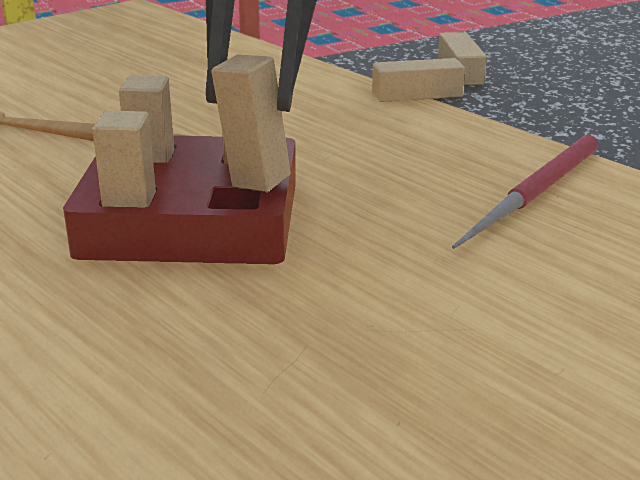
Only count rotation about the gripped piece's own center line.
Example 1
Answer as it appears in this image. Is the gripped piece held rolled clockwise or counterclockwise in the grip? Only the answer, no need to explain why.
Clockwise
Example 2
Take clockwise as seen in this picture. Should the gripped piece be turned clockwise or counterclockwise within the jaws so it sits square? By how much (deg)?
25 degrees counterclockwise
